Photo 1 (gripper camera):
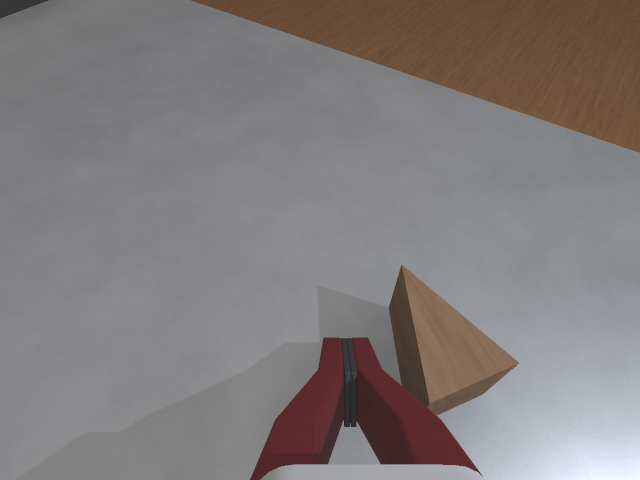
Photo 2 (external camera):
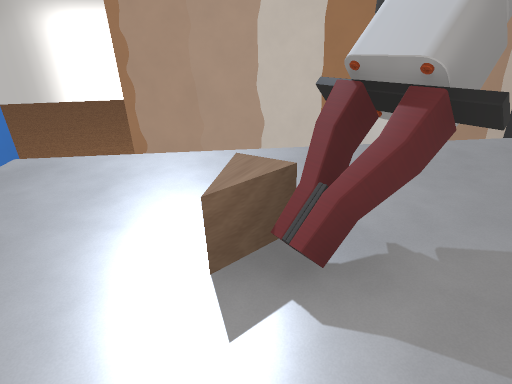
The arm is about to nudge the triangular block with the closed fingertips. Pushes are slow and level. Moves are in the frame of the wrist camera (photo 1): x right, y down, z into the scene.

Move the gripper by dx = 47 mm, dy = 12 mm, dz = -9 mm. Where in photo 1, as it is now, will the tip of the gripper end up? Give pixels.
[462, 395]

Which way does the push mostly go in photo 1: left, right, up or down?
right

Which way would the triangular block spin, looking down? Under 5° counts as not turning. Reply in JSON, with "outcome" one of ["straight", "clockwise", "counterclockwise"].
{"outcome": "counterclockwise"}

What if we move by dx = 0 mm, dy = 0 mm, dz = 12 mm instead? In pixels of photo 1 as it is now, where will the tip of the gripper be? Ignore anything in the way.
[343, 352]
